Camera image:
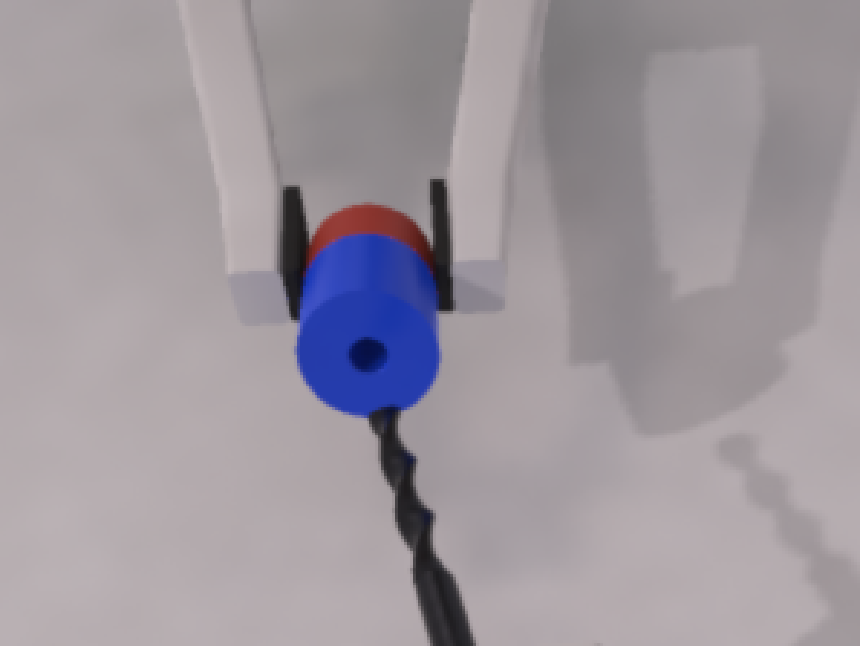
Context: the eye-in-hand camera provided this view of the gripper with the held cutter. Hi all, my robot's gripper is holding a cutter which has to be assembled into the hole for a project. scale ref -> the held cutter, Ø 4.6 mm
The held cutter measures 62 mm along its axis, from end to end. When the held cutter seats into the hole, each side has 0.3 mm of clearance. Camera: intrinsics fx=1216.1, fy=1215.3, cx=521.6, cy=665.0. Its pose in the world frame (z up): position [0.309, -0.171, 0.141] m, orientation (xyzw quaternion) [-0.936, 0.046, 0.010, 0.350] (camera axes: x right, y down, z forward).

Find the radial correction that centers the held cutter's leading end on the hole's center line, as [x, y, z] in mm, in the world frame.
[-2.0, 0.2, 2.0]
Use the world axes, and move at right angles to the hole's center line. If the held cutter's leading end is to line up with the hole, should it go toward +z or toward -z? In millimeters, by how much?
2.0 mm +z
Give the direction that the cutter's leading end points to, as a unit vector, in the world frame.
[-0.16, 0.98, -0.07]
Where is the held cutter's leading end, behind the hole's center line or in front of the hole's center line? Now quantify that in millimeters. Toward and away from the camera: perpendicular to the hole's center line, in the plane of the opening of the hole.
1.6 mm behind
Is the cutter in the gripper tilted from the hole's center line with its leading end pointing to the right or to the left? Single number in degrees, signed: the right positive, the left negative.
-9
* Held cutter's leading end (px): (384, 413)
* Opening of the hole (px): (368, 356)
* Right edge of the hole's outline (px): (387, 357)
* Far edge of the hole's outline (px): (368, 373)
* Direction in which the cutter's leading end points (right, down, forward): [-0.24, -0.68, 0.69]
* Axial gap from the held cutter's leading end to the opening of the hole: 11.1 mm
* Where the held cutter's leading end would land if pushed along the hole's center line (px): (385, 368)
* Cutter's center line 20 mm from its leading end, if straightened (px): (383, 507)
